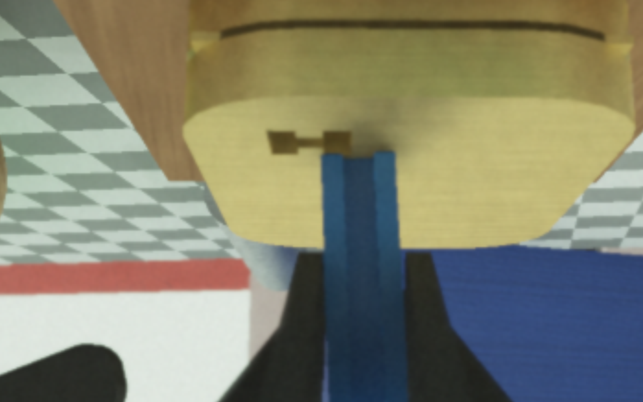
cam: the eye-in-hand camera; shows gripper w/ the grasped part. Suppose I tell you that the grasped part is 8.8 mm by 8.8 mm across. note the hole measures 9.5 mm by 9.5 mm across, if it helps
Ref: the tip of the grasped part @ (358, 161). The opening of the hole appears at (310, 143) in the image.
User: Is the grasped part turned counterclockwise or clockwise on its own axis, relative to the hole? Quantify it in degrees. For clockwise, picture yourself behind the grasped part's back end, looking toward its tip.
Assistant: counterclockwise, 1 degree
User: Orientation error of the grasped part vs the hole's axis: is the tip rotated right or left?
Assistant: left
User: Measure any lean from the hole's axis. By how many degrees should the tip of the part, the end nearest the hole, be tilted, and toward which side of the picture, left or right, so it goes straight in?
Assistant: 3° to the right
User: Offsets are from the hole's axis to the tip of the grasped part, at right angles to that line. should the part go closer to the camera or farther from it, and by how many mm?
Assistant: closer to the camera, 6 mm
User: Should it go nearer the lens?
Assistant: Yes
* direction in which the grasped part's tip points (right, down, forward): [-0.04, -0.97, 0.24]
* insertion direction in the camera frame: [0.00, -0.97, 0.25]
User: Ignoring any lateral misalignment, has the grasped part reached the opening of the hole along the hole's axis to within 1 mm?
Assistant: yes
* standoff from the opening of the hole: 0 mm
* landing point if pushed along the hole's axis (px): (358, 158)
